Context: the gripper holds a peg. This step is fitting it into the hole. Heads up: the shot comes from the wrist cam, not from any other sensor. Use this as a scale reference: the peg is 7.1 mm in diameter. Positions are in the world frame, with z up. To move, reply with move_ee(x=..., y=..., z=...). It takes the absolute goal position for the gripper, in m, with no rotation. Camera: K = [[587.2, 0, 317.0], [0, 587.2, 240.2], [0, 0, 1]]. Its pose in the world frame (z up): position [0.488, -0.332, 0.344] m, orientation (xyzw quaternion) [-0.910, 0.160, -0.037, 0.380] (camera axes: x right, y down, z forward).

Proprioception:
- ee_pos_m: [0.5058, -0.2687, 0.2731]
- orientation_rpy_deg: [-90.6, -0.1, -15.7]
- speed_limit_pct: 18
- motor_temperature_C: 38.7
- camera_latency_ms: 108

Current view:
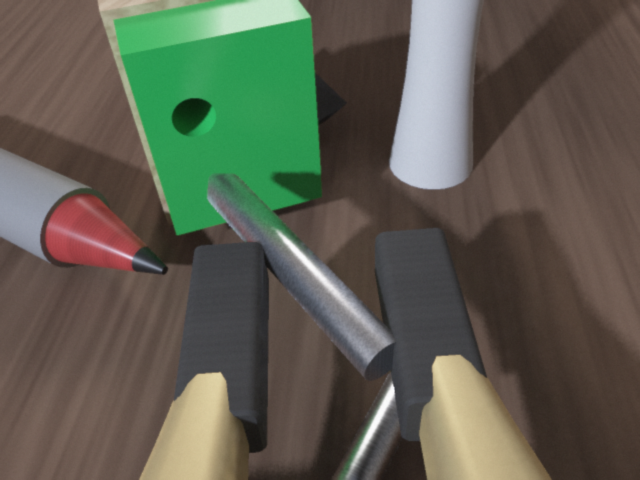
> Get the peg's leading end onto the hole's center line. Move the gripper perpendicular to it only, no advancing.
move_ee(x=0.5053, y=-0.2687, z=0.2812)
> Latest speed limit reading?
18%
